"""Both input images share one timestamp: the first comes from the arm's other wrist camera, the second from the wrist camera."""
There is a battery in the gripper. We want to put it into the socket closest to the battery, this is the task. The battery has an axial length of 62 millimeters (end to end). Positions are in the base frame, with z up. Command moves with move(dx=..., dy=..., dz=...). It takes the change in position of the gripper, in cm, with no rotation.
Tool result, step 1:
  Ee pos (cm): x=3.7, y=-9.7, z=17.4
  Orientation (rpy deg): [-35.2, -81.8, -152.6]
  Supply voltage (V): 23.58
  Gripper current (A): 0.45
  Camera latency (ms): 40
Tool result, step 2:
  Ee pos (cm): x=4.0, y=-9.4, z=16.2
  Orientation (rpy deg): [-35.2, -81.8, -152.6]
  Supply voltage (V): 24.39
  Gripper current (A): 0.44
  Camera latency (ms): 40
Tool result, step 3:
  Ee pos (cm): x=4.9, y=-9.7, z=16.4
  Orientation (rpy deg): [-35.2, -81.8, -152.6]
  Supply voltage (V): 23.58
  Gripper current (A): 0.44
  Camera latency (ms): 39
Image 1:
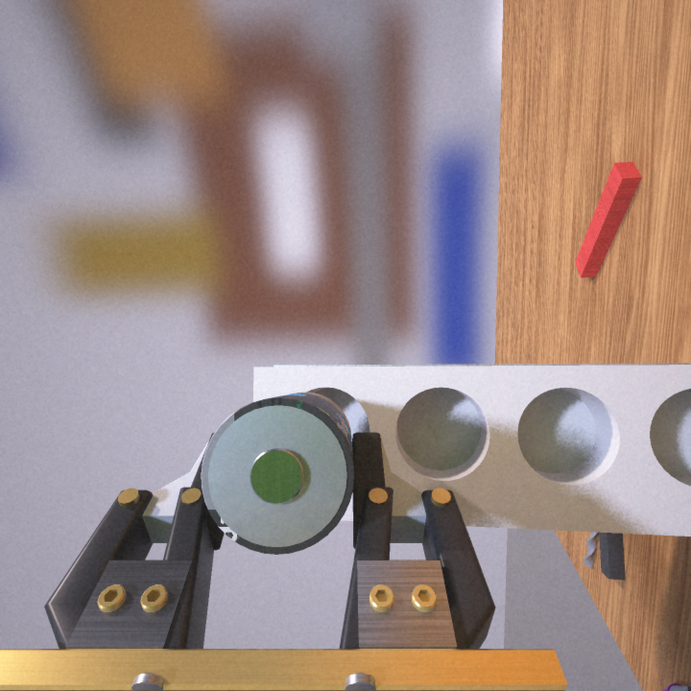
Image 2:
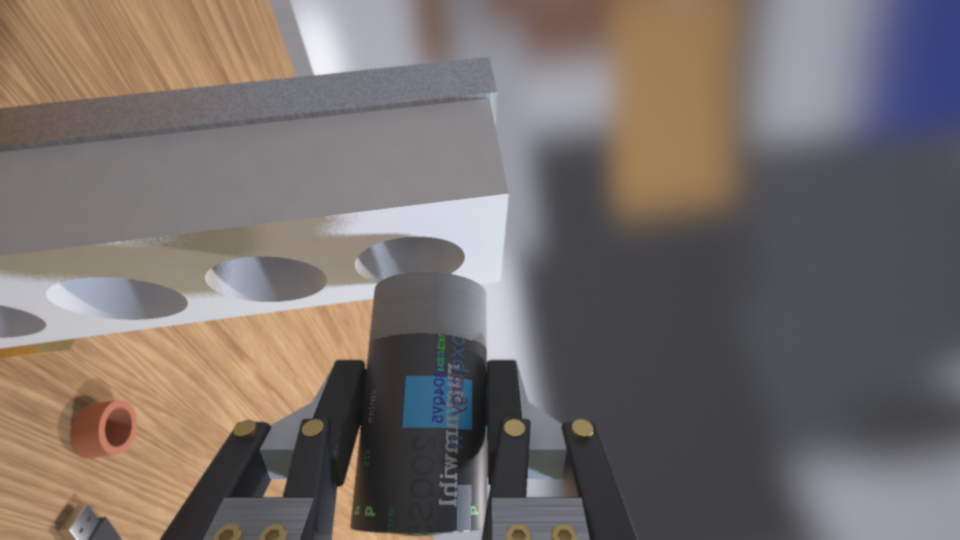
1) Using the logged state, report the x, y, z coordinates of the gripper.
x=4.9, y=-9.7, z=16.4
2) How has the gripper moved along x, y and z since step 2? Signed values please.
x=0.9, y=-0.3, z=0.2
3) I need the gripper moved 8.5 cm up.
move(dx=0.0, dy=0.0, dz=8.5)
